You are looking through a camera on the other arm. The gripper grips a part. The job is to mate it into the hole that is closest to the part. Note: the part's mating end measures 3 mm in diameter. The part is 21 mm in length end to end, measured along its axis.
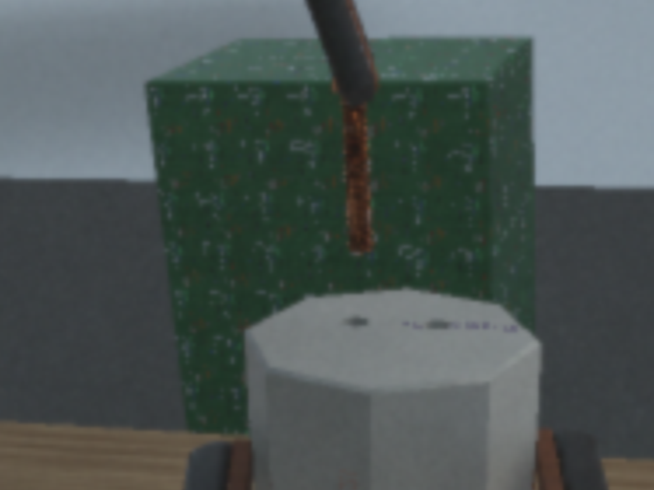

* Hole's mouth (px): [355, 321]
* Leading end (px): [360, 249]
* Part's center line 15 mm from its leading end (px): [354, 123]
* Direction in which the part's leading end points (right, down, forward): [0.03, 0.90, 0.44]
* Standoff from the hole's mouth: 8 mm
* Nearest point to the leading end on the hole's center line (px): [354, 257]
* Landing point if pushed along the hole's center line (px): [361, 313]
